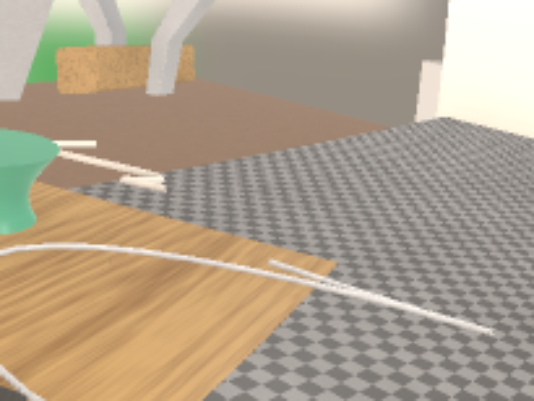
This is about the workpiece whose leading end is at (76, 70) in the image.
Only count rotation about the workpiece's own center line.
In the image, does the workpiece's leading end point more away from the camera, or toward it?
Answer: Toward

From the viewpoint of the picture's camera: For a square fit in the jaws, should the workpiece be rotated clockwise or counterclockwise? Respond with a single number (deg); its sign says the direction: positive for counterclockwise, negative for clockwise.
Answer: -10

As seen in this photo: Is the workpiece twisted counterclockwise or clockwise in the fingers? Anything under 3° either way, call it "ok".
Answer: Counterclockwise

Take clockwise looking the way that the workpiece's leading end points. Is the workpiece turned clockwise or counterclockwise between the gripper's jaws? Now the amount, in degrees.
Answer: Clockwise, 10°
